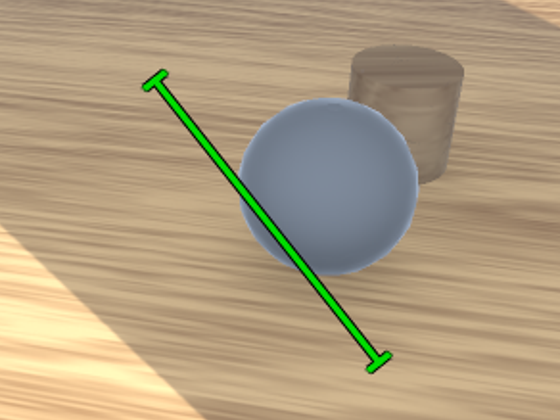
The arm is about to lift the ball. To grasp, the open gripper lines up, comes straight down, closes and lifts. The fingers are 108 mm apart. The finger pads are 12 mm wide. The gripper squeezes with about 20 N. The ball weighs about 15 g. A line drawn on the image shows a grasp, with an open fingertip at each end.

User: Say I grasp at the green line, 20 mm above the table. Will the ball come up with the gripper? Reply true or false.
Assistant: false
